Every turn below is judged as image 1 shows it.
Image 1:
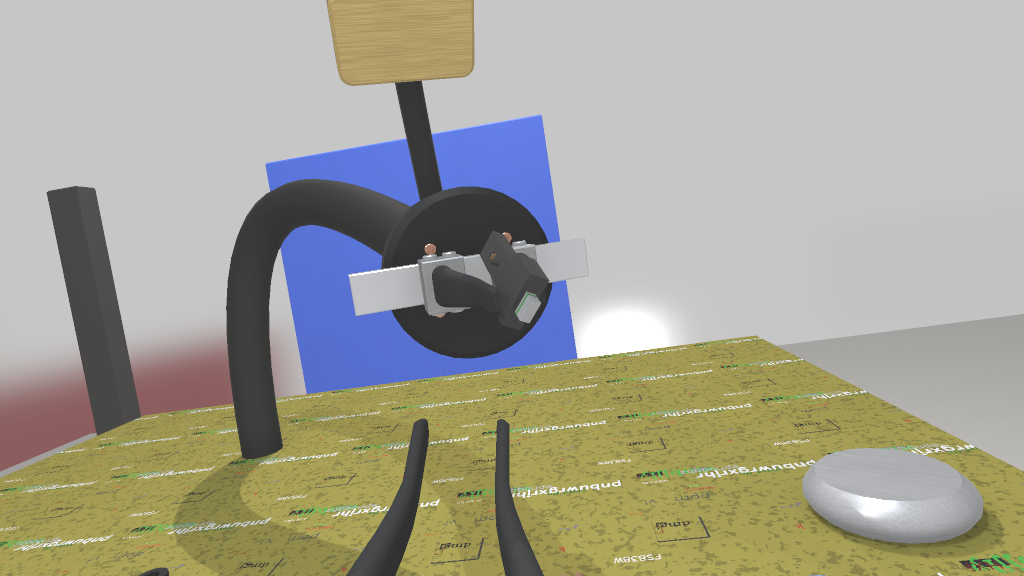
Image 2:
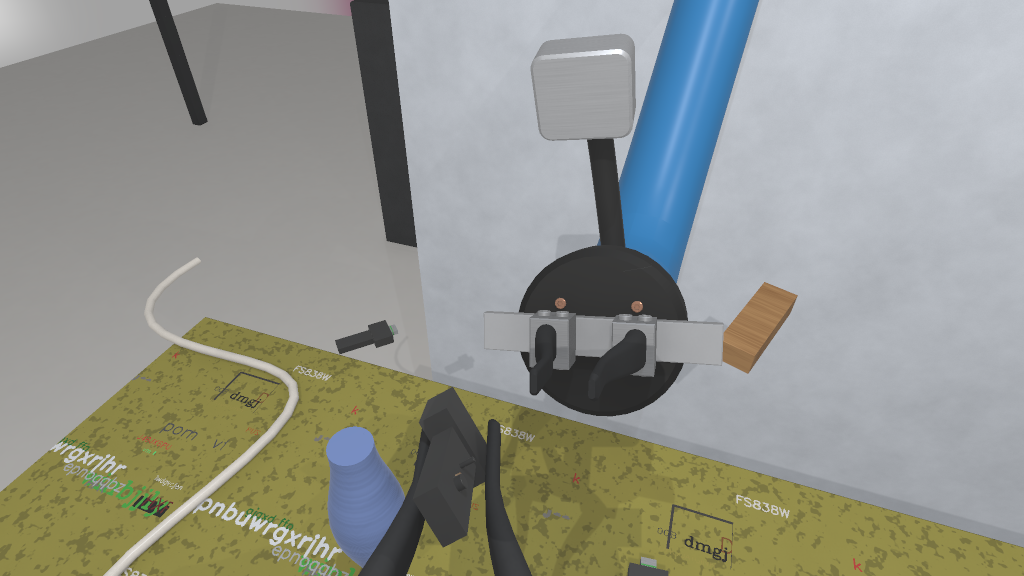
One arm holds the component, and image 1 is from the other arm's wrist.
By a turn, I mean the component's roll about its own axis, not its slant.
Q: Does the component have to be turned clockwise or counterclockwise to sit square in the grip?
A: Counterclockwise
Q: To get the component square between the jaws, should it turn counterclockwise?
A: Yes
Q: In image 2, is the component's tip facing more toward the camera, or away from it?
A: Away
